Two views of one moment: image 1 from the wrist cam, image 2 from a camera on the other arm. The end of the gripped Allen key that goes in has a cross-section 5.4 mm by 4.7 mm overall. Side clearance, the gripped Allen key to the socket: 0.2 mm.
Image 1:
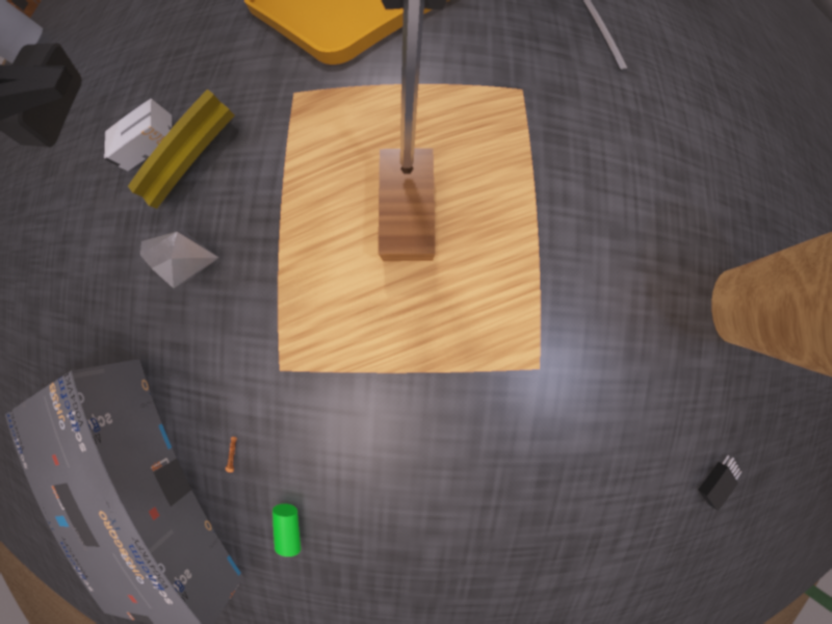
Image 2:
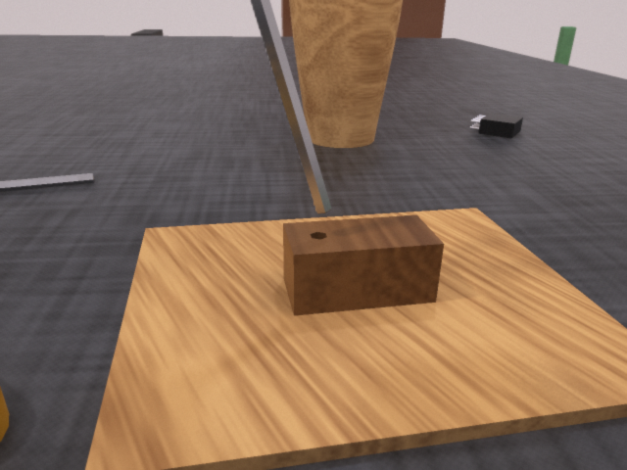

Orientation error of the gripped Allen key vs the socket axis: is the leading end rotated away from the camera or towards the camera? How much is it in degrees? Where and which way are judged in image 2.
Away, 1°
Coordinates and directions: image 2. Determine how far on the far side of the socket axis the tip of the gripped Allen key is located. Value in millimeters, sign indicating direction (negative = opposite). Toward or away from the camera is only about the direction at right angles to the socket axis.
0.4
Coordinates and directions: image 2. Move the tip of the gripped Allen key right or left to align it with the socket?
Left
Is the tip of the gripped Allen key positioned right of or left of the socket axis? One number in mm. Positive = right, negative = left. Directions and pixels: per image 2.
1.5
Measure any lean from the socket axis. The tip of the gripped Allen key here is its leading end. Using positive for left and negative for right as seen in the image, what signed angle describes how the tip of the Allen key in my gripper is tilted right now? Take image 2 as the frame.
-17°
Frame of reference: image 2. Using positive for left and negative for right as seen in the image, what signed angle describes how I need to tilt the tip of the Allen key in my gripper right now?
17°
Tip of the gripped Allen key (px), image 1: (406, 164)
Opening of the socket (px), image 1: (407, 168)
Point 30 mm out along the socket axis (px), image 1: (405, 135)
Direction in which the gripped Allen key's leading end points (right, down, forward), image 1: [-0.05, 0.29, 0.96]
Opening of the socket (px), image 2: (318, 235)
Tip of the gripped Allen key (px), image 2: (324, 210)
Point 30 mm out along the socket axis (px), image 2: (320, 141)
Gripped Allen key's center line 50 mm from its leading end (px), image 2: (273, 44)
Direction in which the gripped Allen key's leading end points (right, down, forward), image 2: [0.28, 0.86, 0.42]
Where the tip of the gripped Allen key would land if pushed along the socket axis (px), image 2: (323, 235)
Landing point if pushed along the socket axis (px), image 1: (407, 171)
